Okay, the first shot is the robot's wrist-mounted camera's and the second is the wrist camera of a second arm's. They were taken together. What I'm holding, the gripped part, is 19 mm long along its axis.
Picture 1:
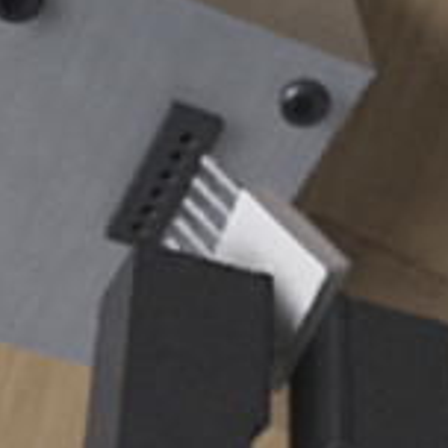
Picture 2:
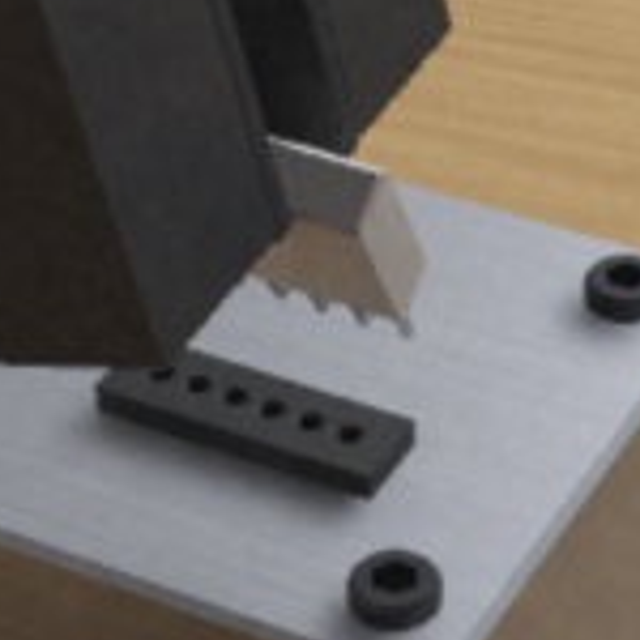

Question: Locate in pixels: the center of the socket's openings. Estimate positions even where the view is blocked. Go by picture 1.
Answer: x=163, y=184

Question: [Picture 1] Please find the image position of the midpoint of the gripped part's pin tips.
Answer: x=183, y=211

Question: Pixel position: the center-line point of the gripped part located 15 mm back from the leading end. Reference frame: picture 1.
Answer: x=277, y=308

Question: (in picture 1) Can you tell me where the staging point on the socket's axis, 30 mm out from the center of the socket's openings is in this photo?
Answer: x=176, y=391

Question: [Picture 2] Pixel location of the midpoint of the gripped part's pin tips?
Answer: x=302, y=297

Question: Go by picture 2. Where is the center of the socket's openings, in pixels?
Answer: x=253, y=402

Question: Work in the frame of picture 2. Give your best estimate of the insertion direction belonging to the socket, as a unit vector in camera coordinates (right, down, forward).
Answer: [0.02, 0.66, 0.75]

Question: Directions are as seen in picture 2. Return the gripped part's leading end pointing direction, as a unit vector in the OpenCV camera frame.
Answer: [0.19, 0.14, 0.97]

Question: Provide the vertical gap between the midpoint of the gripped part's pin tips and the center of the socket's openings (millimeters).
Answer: 8.7 mm

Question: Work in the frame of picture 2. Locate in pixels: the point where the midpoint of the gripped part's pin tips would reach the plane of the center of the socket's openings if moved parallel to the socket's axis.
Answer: x=307, y=422

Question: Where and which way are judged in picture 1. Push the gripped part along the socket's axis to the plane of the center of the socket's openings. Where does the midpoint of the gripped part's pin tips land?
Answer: x=179, y=159

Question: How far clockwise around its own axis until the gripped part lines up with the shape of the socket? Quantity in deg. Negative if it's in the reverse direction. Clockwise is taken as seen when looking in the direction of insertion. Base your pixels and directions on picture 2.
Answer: +3

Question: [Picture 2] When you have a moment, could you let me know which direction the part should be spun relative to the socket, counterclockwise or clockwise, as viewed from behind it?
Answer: Clockwise

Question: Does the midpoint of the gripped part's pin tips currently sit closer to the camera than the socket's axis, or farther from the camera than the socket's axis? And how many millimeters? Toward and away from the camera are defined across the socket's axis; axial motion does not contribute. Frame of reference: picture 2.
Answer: closer, 2.1 mm

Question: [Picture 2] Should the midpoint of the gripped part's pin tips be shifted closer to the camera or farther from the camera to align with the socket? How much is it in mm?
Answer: farther, 2.1 mm

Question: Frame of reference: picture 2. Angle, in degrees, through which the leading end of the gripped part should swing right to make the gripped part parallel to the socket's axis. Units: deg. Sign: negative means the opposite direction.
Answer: -12

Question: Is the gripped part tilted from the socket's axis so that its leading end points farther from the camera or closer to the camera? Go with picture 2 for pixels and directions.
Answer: farther

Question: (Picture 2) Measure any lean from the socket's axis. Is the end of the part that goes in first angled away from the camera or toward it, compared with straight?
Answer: away

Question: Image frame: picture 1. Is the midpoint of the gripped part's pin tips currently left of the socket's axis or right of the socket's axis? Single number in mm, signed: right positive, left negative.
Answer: +1.9

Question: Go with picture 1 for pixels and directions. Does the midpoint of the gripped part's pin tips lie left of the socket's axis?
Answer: no
